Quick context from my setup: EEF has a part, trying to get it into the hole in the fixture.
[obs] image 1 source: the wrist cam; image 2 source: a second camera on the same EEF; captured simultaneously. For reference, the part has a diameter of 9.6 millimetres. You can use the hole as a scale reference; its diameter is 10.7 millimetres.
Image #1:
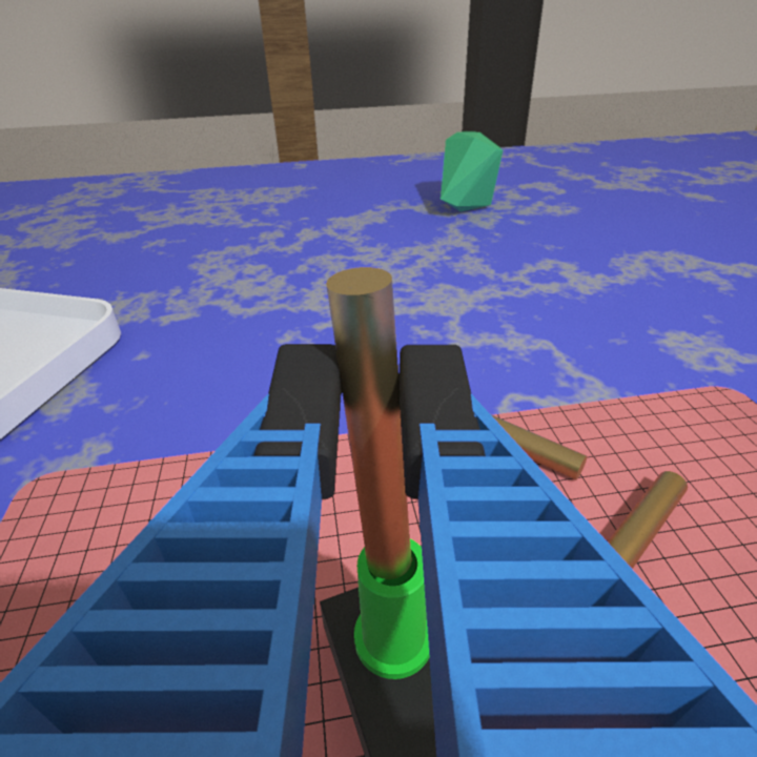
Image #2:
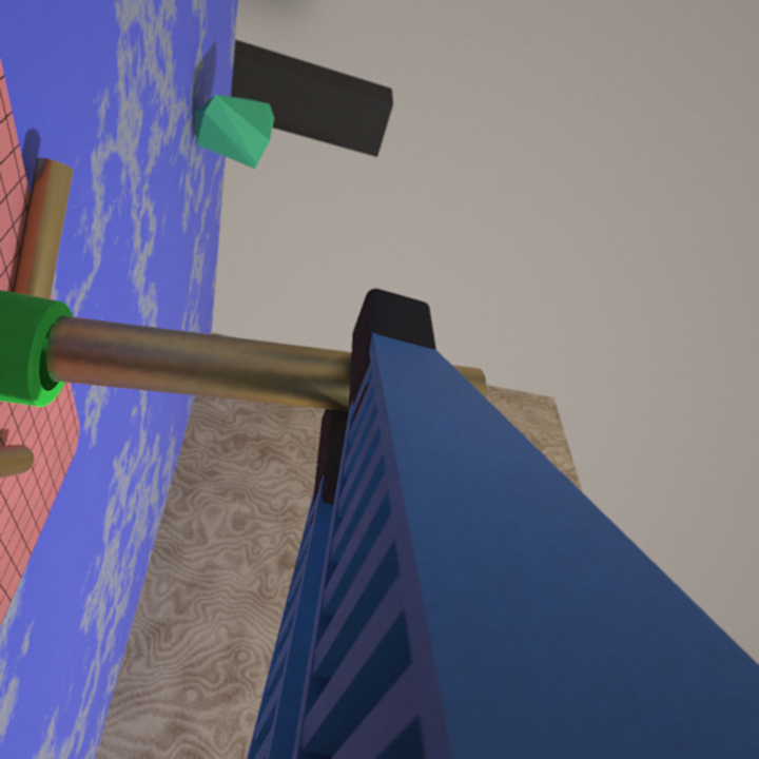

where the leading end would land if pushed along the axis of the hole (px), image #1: (389, 560)
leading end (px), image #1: (388, 559)
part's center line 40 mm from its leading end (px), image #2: (333, 379)
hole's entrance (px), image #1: (392, 563)
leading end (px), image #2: (60, 348)
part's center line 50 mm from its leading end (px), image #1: (368, 363)

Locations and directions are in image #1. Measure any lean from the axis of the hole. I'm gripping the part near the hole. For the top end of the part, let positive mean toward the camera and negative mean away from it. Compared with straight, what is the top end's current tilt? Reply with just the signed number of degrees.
-2

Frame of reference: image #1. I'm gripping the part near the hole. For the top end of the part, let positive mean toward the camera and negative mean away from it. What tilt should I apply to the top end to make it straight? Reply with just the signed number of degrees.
2
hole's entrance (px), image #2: (55, 354)
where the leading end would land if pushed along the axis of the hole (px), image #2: (56, 347)
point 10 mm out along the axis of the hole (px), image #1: (392, 533)
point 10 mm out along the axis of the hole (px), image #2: (129, 367)
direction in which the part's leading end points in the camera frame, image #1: [0.08, 0.82, 0.57]

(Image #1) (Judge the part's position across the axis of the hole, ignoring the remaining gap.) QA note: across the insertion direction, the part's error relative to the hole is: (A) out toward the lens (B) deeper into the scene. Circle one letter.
B
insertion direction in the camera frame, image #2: [-0.96, -0.18, -0.22]

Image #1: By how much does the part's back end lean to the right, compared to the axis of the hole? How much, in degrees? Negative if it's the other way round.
-3

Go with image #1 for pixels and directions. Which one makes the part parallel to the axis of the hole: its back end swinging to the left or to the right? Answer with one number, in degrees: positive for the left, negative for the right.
-3
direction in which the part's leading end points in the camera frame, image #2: [-0.97, -0.11, -0.22]

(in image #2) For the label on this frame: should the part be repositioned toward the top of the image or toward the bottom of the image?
Bottom

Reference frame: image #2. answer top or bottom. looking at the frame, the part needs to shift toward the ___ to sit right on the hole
bottom
